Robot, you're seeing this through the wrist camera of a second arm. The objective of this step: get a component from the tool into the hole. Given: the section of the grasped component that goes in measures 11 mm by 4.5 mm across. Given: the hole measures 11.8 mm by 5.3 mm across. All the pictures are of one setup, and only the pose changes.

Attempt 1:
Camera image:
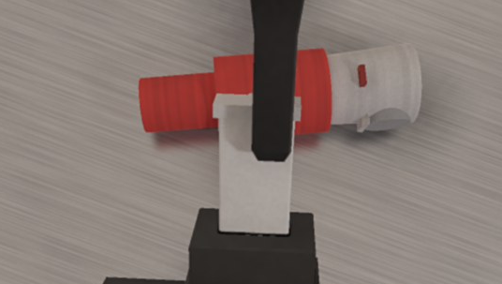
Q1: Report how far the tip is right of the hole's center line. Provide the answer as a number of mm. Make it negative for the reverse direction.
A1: 0
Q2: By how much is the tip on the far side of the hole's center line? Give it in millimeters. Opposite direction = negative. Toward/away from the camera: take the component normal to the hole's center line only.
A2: 0
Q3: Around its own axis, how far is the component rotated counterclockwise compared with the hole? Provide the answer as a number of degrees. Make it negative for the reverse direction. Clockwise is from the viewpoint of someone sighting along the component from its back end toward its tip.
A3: 0
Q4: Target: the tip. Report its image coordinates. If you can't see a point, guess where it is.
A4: (254, 226)
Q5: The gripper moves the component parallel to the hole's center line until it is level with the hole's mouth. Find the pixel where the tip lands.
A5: (254, 227)
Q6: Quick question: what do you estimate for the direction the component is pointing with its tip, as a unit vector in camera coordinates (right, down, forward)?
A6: [-0.02, 0.88, 0.47]

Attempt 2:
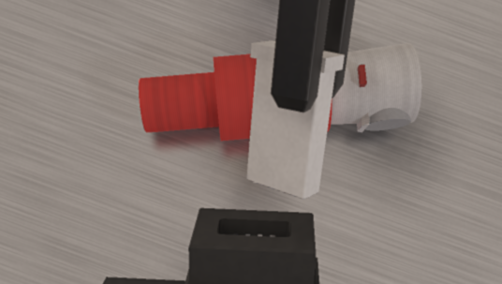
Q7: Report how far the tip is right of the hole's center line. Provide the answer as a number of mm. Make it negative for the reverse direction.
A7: 4
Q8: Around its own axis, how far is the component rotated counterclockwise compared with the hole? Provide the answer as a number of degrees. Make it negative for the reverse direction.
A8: -34
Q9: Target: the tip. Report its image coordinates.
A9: (282, 186)
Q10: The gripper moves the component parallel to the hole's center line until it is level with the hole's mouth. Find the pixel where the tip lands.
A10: (280, 228)
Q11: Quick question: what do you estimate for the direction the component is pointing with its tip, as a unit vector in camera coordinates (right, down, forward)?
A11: [-0.08, 0.91, 0.41]

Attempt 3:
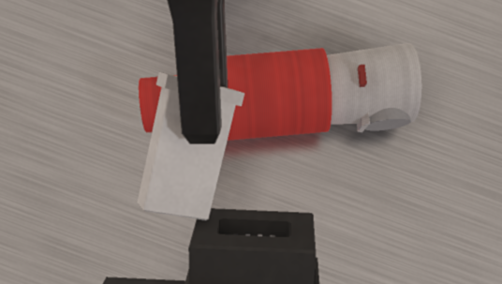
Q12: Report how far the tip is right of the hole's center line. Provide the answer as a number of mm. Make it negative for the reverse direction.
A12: -13
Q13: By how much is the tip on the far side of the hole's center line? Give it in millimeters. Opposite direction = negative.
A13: 2
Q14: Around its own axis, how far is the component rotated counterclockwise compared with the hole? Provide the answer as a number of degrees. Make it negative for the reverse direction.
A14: 24
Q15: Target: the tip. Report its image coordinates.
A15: (172, 212)
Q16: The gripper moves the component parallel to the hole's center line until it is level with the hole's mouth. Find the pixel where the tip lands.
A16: (173, 223)
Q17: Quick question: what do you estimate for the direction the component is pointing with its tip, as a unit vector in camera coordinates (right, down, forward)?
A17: [-0.24, 0.95, 0.21]

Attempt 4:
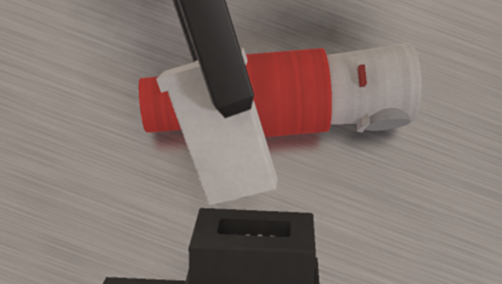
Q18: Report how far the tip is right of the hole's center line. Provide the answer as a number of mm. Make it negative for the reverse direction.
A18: -2
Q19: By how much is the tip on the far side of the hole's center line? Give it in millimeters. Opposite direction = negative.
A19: 0
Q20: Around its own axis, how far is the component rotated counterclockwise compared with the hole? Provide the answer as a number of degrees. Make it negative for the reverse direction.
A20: -2
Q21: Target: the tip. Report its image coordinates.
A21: (243, 193)
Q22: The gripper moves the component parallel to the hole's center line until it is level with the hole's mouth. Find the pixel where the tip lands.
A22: (243, 227)
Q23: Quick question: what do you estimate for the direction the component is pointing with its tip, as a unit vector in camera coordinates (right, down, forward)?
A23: [0.29, 0.87, 0.39]

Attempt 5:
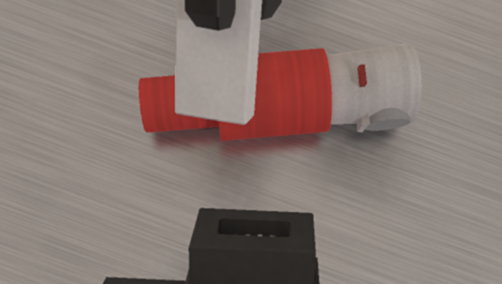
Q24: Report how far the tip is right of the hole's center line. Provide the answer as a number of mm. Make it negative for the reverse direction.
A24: -6
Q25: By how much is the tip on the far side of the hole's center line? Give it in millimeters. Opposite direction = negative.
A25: 1
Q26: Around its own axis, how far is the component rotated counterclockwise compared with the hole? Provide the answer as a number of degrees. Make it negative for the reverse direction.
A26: -13
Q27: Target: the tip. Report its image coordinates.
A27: (214, 115)
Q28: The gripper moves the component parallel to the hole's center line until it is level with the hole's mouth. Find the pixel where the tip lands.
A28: (215, 225)
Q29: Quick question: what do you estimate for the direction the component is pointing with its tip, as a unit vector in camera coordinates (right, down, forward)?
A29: [-0.07, 0.88, 0.47]

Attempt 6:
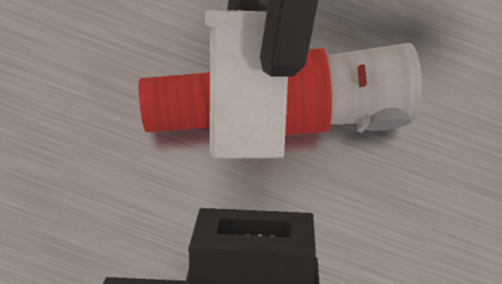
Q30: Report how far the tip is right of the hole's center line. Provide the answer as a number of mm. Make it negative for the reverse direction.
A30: -1
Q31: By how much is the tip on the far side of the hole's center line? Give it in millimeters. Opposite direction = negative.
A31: 1
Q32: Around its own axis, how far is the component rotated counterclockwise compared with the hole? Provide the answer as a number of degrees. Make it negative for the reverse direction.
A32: 12
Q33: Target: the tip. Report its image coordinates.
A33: (246, 155)
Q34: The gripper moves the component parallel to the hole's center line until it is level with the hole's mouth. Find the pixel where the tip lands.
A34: (245, 223)
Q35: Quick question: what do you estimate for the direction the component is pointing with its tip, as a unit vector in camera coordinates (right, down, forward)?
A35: [-0.03, 0.94, 0.34]

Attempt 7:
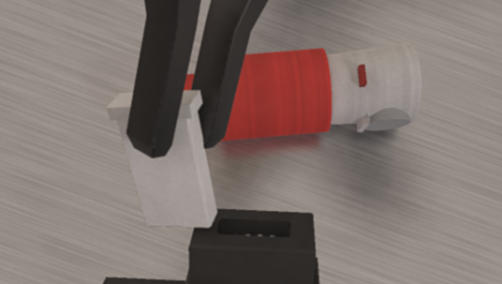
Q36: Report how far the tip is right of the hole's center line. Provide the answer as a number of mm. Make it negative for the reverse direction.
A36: -12
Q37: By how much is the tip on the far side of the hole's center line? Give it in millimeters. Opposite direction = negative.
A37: 1
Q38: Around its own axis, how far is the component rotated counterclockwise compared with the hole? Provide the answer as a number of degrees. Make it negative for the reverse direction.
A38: -10
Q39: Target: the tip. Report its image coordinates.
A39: (181, 219)
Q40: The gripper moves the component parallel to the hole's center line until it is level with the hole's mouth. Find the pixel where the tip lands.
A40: (182, 225)
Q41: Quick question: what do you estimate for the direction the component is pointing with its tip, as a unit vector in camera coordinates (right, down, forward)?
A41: [0.13, 0.82, 0.56]
